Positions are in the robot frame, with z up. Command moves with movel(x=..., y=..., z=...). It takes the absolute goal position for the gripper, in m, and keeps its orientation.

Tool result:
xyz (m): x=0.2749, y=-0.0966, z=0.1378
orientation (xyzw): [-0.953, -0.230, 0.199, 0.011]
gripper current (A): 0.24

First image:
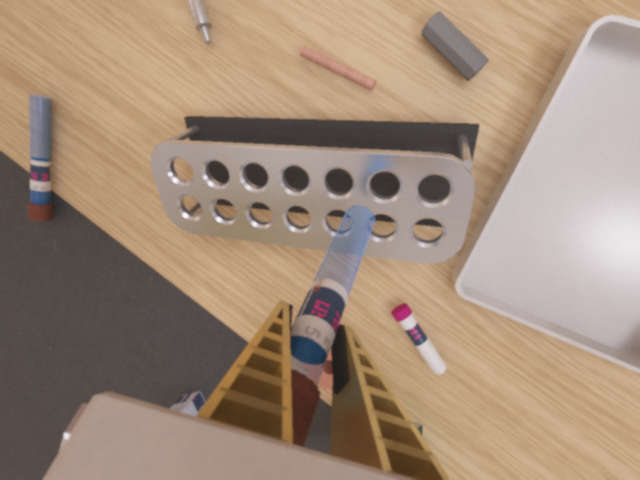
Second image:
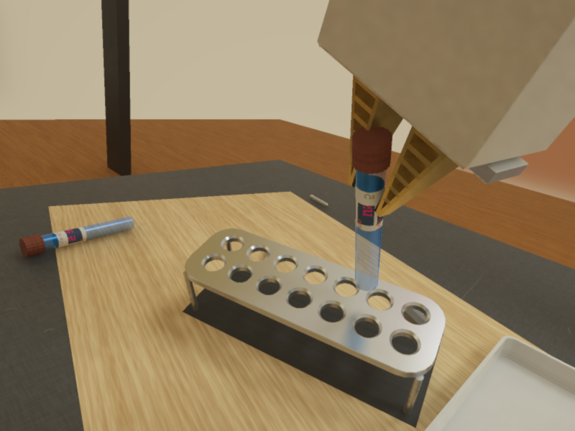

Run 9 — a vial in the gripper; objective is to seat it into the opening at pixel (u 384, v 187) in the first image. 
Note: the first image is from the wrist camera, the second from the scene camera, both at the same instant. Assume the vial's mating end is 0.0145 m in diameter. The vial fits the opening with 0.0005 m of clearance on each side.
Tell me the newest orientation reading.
[-0.953, -0.230, 0.199, 0.011]
